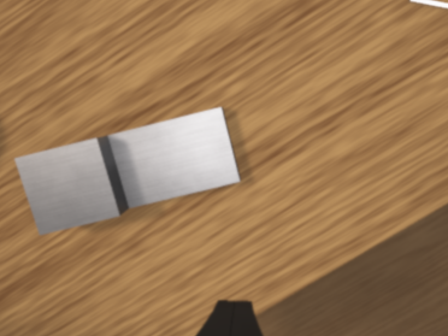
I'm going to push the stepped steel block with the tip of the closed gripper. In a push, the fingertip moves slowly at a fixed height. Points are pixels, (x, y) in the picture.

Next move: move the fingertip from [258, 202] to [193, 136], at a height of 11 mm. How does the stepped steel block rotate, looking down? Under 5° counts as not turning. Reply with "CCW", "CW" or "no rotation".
CCW
